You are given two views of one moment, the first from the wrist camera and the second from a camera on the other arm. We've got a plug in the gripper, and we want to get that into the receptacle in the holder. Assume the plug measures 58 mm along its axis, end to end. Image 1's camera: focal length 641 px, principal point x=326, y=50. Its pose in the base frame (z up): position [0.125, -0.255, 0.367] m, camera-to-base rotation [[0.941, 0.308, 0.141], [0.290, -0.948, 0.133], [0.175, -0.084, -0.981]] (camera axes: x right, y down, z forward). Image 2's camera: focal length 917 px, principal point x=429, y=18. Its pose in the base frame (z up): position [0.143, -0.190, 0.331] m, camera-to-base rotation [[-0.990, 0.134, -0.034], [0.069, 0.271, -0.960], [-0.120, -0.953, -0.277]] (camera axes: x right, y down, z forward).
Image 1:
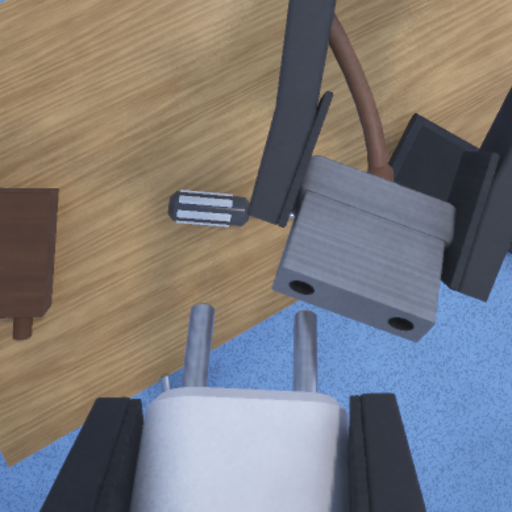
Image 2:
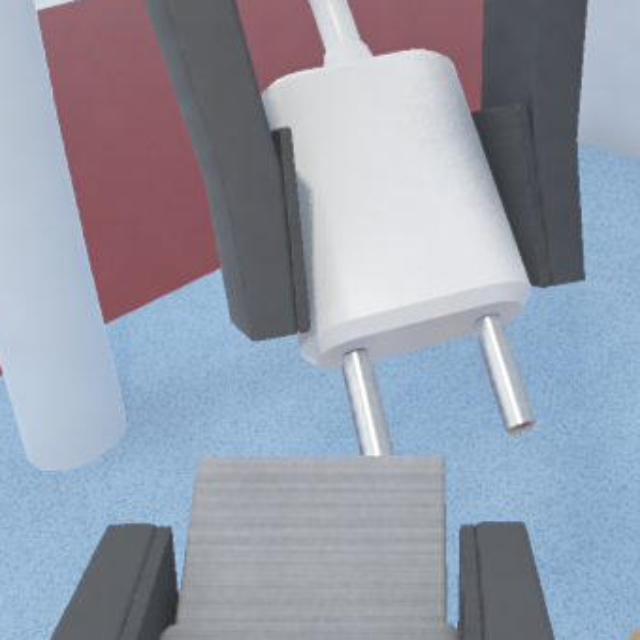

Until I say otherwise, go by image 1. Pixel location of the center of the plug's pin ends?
x=255, y=310
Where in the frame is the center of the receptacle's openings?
x=351, y=305
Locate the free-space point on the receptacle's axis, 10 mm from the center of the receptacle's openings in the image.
x=338, y=361
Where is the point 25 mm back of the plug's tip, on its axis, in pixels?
x=245, y=468
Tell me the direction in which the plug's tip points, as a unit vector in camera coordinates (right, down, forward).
[-0.02, -0.72, 0.69]
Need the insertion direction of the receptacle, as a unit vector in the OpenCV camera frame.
[0.24, -0.65, 0.72]
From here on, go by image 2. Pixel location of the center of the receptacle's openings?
x=324, y=464
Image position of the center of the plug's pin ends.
x=452, y=450
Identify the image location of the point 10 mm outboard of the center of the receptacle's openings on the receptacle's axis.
x=329, y=377
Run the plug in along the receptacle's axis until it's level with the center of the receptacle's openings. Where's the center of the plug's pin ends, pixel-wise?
x=453, y=476
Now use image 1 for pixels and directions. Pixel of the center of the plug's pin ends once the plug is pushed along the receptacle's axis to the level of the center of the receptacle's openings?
x=260, y=294
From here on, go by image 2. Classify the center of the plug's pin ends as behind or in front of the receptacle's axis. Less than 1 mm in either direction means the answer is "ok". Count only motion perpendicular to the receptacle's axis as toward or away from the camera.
behind
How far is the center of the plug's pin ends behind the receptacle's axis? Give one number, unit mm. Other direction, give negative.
8.0
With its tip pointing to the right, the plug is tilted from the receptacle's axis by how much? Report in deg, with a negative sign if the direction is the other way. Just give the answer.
15
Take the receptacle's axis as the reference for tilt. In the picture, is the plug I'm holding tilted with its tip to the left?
No
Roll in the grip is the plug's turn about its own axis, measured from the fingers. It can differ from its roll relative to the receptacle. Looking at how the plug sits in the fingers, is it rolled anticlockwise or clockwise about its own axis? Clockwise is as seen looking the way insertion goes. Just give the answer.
clockwise
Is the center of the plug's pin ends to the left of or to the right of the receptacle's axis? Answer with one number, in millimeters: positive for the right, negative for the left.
16.0
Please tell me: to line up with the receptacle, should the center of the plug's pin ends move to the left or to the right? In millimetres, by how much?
left, 16.0 mm
